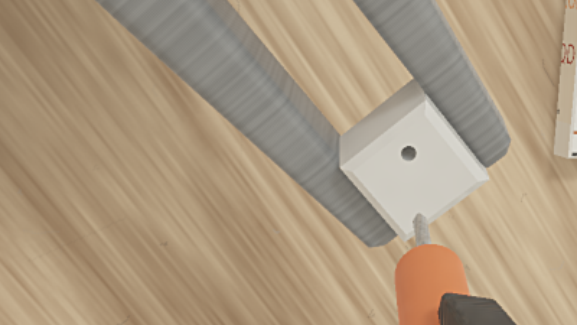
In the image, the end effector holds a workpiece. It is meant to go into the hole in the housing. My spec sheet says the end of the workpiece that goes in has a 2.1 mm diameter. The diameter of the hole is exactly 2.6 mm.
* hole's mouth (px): (408, 153)
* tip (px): (418, 213)
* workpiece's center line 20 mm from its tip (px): (428, 271)
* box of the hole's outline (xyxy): [400, 145, 416, 161]
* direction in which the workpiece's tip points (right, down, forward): [0.00, -0.49, 0.87]
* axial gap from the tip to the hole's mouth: 25.9 mm
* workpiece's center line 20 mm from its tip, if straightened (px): (428, 271)
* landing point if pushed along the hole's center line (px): (408, 154)
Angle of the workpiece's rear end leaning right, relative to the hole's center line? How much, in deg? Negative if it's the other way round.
0
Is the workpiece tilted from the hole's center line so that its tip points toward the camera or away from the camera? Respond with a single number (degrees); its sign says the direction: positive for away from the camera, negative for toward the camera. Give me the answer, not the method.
0
